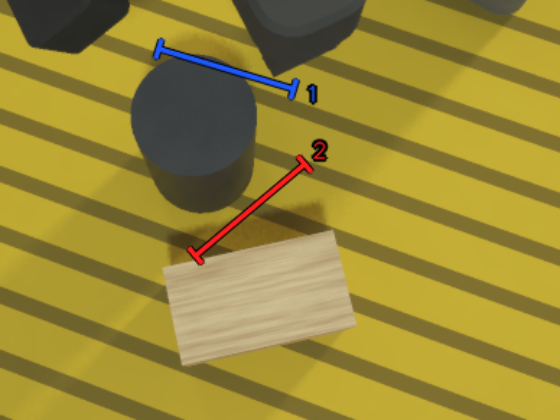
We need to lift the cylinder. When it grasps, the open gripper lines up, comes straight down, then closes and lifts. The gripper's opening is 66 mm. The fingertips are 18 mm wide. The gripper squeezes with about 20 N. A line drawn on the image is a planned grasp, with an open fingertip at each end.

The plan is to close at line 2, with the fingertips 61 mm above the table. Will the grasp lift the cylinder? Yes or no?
No
